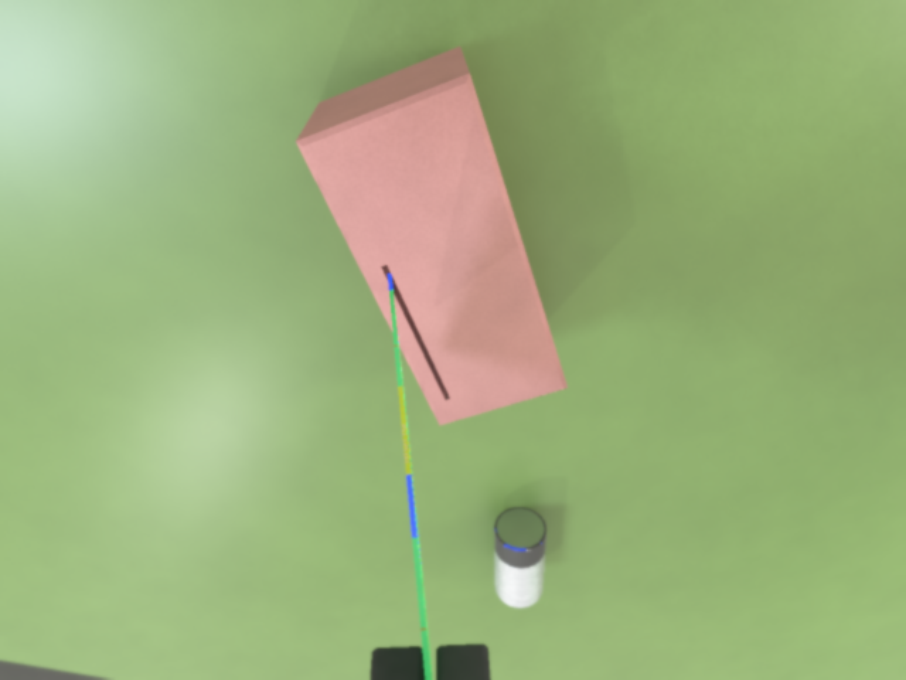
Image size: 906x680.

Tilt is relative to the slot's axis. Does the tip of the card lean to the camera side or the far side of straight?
It leans to the camera side, by 23°.

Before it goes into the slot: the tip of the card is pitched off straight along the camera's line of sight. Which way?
Toward the lens

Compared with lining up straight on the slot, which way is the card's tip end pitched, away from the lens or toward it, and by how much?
Toward the lens, 23°

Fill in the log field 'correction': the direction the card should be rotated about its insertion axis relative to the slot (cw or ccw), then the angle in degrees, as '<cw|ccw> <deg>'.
ccw 19

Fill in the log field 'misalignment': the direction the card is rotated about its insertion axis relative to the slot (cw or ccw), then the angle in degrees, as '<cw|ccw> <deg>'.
cw 19

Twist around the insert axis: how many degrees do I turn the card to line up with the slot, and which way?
19°, counterclockwise

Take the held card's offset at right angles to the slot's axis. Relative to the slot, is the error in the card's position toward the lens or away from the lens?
Toward the lens

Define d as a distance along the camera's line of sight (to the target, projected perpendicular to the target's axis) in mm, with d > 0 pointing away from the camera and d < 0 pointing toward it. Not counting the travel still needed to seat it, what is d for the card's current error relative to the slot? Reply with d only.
-18.8

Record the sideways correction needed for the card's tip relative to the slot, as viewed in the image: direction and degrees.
Right, 7°

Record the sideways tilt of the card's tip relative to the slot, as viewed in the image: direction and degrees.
Left, 7°

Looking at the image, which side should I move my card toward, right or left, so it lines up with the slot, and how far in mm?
Right, 6.2 mm

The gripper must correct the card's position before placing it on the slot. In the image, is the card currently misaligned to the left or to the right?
To the left

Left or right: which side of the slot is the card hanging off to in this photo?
left
